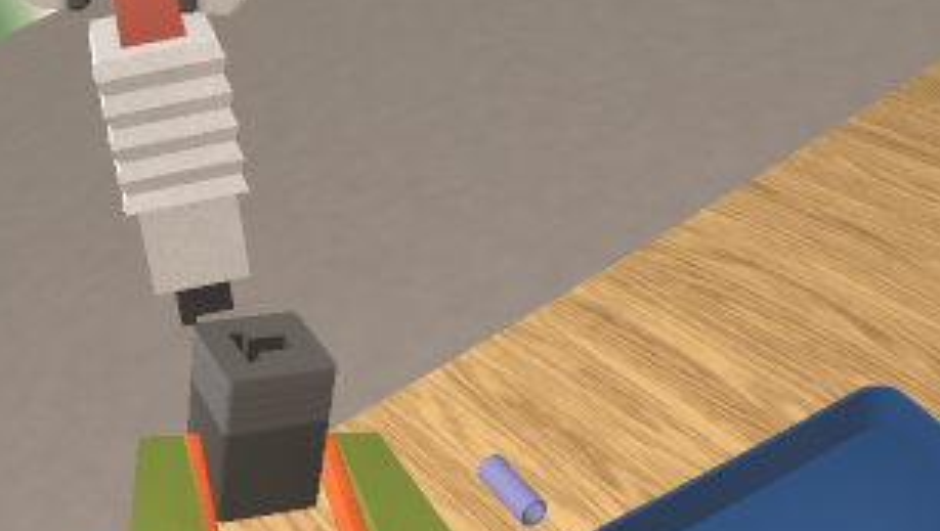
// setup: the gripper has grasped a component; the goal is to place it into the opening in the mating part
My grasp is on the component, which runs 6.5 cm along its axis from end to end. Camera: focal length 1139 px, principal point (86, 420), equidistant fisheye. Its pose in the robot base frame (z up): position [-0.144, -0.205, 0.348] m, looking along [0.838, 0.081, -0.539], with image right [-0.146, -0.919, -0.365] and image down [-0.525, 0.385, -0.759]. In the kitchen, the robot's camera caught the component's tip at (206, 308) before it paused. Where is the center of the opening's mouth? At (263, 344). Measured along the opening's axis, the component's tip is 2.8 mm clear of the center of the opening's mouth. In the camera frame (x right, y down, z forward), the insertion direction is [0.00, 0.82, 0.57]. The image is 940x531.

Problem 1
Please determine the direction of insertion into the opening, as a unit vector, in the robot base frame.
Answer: [0.04, 0.36, -0.93]
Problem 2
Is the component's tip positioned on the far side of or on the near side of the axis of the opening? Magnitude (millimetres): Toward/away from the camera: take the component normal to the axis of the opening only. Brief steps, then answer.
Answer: Leading end at (206, 308), opening at (263, 344)
Gap along the axis ≈ 2.8 mm
Pushed straight in, it lands at (205, 325)
Its miss has a component of 14.2 px to the far side
Scale that way ≈ 3.62 px/mm
Offset = 14.2 / 3.62 = 3.9 mm
Answer: far side, 3.9 mm
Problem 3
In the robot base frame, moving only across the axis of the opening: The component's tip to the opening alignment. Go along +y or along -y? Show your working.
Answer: Move right ≈ 8.2 mm, along [-0.29, -0.89, -0.36]
Move to the far side ≈ -3.9 mm, along [0.96, -0.28, -0.07]
y: 8.2 × -0.89 + -3.9 × -0.28 = -6.2 mm
Answer: -y
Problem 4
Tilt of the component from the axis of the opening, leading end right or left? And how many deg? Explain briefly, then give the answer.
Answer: Leading end at (206, 308)
30 mm back along its center line: (166, 107)
If it were straight, that would be at (216, 100)
The difference has a component of 49.3 px left
At about 7.98 px/mm, that's 49.3 / 7.98 = 6.2 mm
Its back end leans asin(6.2 / 30) = 12° that way, so its leading end points right
Answer: right, 12°
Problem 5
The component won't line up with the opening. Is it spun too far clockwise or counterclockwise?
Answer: It's spun 12° too far clockwise.
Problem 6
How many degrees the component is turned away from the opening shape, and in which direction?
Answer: 12° clockwise
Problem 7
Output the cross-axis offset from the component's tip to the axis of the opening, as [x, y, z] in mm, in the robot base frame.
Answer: [-6.1, -6.2, -2.7]
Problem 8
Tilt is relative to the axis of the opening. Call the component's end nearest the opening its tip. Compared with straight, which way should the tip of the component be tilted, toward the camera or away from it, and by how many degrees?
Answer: Toward the camera, 4°
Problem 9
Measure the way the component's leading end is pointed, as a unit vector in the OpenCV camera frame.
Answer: [0.22, 0.79, 0.58]
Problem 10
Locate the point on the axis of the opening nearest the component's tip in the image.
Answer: (265, 326)
